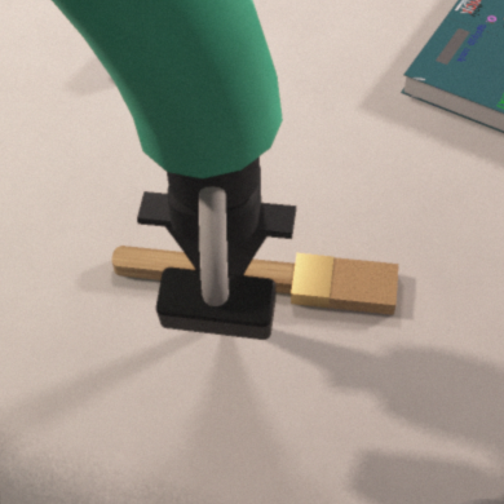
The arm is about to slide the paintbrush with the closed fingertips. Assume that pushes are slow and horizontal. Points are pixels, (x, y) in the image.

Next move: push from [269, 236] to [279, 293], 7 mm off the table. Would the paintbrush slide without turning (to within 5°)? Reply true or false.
true
